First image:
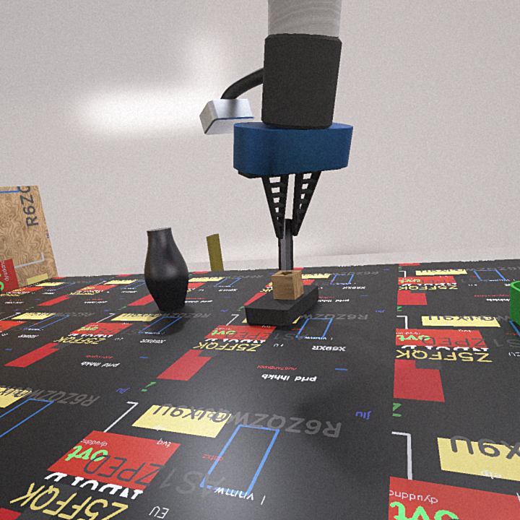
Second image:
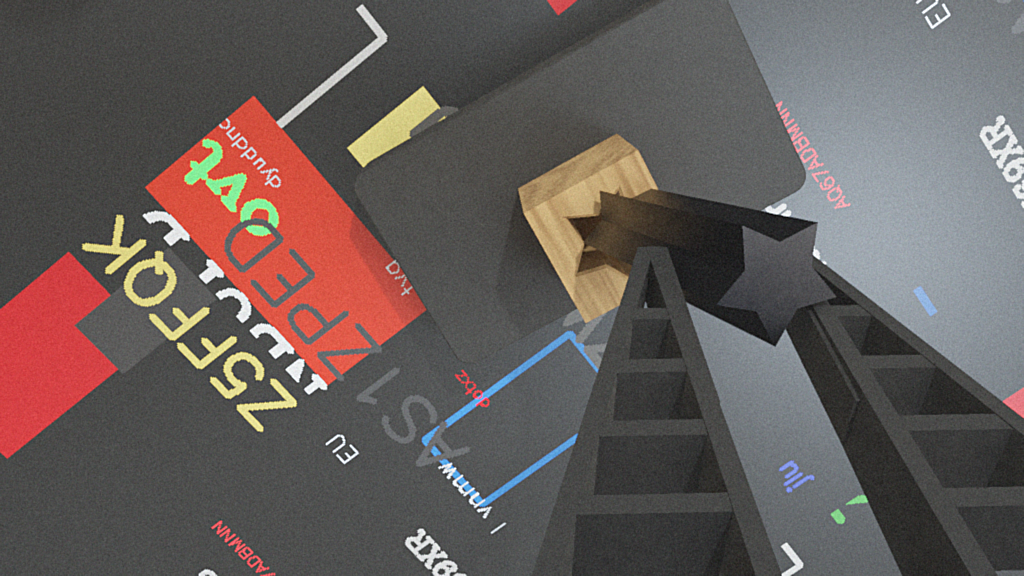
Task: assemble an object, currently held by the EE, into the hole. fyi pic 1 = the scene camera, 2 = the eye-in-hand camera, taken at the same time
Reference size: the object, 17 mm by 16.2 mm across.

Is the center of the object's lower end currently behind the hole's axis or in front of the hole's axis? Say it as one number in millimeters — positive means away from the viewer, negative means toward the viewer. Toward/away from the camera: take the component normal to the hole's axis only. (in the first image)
4
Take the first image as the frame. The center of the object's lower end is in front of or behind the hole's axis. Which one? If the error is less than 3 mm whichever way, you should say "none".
behind
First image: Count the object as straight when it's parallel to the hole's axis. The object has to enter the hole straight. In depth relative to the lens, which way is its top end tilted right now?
Away from the lens
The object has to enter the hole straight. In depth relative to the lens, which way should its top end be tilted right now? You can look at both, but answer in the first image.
Toward the lens
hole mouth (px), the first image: [286, 273]
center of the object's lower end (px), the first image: [286, 270]
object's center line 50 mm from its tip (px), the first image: [285, 226]
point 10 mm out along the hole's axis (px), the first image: [285, 264]
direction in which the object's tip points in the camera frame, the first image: [0.02, 1.00, 0.00]
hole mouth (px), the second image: [611, 239]
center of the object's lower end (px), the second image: [625, 226]
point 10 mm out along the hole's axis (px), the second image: [619, 251]
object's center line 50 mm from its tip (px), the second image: [748, 269]
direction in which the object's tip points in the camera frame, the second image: [-0.21, -0.18, 0.96]
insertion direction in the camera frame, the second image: [-0.03, -0.28, 0.96]
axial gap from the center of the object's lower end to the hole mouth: 3 mm
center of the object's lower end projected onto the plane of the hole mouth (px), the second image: [622, 223]
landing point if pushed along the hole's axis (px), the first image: [286, 272]
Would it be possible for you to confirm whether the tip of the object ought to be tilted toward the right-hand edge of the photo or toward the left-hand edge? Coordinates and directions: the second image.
It ought to be tilted toward the right-hand edge.
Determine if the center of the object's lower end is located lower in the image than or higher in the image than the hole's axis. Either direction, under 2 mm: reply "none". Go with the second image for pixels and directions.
higher
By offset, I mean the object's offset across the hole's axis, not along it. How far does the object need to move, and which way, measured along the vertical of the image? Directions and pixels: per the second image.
3 mm toward the bottom
